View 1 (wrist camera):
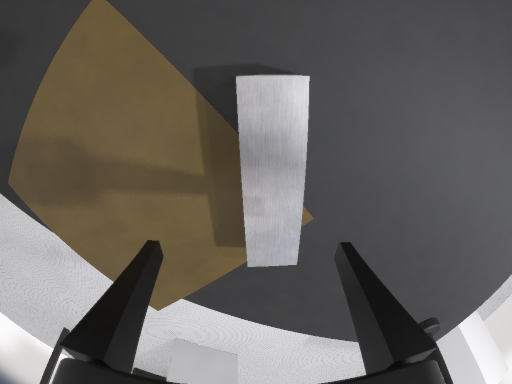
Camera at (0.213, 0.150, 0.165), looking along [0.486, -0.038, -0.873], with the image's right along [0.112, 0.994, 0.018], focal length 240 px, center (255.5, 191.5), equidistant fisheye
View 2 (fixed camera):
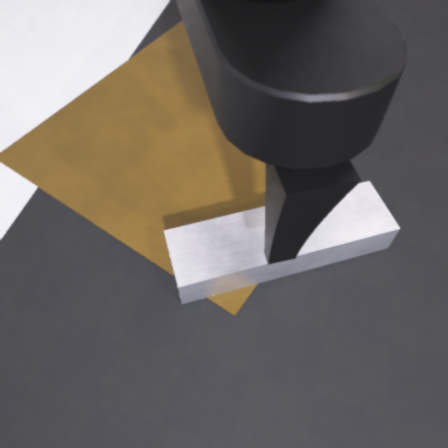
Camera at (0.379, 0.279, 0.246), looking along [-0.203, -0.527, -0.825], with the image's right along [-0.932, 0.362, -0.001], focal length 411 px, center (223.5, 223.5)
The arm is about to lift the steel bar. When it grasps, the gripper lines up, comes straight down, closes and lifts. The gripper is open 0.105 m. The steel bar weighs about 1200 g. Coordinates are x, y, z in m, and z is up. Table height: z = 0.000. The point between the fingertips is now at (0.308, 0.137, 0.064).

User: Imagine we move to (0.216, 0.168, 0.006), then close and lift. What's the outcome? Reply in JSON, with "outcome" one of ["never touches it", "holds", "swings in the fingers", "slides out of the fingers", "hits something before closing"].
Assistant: {"outcome": "swings in the fingers"}

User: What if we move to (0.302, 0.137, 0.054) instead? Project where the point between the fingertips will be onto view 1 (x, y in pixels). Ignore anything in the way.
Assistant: (247, 233)

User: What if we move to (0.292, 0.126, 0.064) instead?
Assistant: (225, 232)

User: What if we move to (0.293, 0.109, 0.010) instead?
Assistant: (209, 189)
